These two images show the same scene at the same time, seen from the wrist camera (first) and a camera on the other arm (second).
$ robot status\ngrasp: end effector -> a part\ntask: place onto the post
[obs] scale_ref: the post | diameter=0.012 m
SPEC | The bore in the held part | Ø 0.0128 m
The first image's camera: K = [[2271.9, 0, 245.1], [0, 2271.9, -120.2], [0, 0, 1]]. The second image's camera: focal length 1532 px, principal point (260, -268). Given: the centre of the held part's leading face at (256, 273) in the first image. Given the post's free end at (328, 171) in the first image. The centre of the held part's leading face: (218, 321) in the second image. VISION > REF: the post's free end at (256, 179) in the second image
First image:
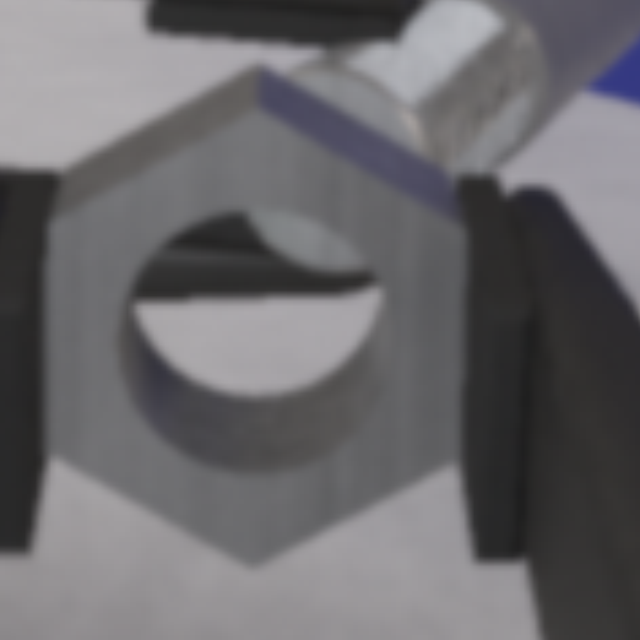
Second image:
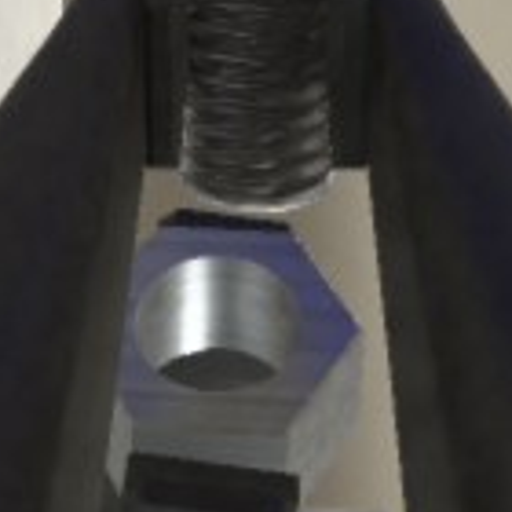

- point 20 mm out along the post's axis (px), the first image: (200, 266)
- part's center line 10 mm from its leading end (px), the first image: (255, 341)
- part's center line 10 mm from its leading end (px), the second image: (216, 412)
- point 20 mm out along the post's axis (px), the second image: (254, 427)
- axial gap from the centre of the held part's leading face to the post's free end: 11 mm
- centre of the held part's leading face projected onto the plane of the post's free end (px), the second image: (219, 179)
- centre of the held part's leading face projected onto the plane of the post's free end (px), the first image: (323, 219)

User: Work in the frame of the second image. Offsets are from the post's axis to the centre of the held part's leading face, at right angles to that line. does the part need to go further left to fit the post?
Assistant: no

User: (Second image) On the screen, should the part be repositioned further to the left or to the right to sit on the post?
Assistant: It should be repositioned further to the right.

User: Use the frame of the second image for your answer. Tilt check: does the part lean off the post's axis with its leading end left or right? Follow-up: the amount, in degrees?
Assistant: 1 deg right

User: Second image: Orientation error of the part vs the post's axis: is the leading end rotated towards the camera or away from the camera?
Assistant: towards

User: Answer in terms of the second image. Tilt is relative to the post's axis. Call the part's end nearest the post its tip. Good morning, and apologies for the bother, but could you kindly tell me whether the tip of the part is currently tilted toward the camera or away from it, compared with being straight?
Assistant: Toward

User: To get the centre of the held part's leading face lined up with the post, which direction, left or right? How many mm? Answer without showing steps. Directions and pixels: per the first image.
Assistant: 0 mm

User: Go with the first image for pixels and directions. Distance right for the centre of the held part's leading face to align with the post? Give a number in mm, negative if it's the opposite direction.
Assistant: 0

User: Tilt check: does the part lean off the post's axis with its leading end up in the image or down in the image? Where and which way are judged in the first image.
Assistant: up

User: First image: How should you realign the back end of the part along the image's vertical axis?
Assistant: Tilt it up
